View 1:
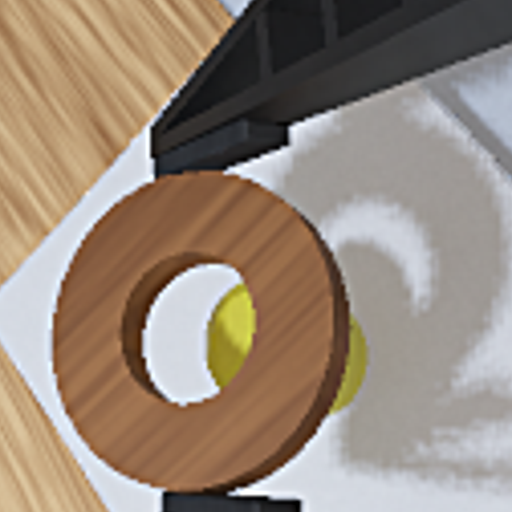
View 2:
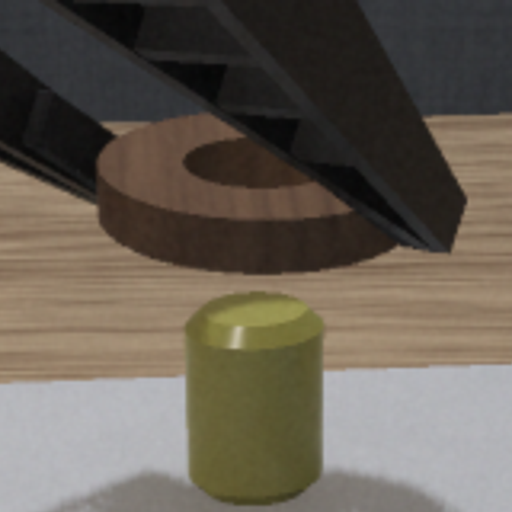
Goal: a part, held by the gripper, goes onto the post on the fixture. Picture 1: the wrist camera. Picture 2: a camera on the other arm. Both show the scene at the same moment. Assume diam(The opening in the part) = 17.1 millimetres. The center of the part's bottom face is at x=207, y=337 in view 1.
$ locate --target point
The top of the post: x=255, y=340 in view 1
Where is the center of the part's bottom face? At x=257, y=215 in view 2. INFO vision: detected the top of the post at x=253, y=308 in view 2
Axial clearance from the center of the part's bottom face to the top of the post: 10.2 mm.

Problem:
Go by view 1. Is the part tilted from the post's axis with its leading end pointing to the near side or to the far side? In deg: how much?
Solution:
0°
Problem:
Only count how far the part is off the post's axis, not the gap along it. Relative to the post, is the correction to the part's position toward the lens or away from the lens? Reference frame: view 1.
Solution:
Toward the lens
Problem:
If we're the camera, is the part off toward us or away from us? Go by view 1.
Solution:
away from us
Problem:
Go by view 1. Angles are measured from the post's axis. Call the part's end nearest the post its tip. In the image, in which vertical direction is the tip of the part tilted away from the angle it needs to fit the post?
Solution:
Down
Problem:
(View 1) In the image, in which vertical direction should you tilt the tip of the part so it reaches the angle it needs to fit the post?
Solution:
Up
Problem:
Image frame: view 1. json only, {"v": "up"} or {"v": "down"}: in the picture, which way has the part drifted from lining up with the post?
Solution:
{"v": "down"}
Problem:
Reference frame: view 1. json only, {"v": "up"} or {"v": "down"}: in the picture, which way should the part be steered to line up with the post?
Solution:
{"v": "up"}
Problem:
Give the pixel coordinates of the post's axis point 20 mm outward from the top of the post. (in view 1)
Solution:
x=183, y=319
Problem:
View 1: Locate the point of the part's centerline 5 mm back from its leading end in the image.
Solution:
x=189, y=329
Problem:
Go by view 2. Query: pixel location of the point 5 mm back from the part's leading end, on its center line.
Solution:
x=258, y=172
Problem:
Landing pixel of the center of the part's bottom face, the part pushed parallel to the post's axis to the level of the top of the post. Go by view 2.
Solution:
x=257, y=303
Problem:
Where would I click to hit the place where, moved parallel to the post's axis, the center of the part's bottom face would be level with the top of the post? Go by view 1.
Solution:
x=242, y=347
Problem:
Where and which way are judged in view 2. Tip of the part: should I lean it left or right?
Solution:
Right.
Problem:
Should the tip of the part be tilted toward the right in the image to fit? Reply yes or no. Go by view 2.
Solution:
yes
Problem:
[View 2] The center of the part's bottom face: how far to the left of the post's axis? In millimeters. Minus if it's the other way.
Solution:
-0.4
